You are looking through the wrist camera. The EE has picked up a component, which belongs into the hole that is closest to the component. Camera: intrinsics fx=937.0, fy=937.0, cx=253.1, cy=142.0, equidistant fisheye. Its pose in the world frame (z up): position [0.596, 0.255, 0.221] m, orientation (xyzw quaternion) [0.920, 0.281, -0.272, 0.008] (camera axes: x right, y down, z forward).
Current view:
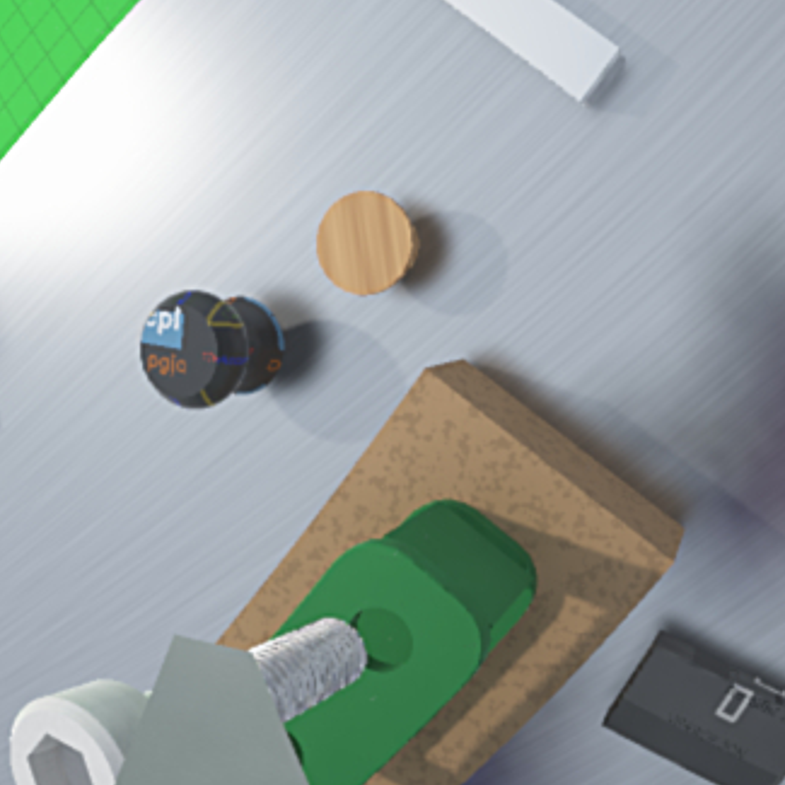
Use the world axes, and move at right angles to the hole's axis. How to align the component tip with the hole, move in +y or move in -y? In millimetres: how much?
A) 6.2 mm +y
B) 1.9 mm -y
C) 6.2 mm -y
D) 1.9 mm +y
C
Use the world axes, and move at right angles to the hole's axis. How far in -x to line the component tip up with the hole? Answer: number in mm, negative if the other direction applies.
-2.3
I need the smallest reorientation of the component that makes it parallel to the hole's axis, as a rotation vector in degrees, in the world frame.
[1, 5, 0]
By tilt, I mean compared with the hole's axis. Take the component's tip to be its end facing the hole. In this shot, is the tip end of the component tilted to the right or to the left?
It's tilted to the right.
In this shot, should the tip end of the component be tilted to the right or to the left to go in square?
It should be tilted to the left.
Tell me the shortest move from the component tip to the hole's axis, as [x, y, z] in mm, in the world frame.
[2.3, -6.2, 0.0]
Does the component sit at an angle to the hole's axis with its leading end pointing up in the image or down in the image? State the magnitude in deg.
down, 3.7°
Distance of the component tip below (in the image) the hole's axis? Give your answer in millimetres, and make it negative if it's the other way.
-6.4
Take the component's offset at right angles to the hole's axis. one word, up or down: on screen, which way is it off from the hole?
up
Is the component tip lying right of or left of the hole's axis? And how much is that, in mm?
right, 1.9 mm
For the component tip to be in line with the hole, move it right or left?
left
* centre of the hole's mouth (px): (379, 640)
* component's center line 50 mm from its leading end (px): (124, 751)
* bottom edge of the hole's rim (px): (378, 672)
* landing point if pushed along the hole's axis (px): (389, 609)
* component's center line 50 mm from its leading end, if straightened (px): (143, 781)
